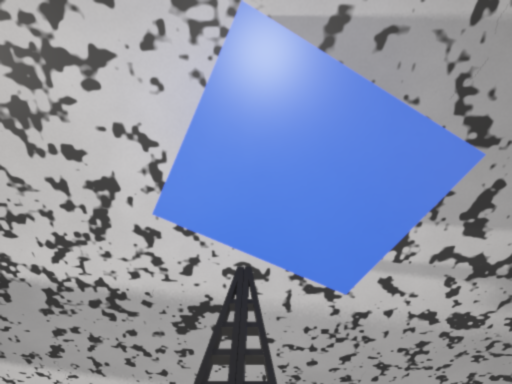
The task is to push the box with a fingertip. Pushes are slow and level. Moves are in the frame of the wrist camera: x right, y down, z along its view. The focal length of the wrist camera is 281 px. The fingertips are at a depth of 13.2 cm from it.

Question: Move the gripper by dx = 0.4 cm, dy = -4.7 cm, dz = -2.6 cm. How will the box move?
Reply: It slides, and turns clockwise by about 10° (seen from above).

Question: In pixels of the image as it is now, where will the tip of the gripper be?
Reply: (253, 163)
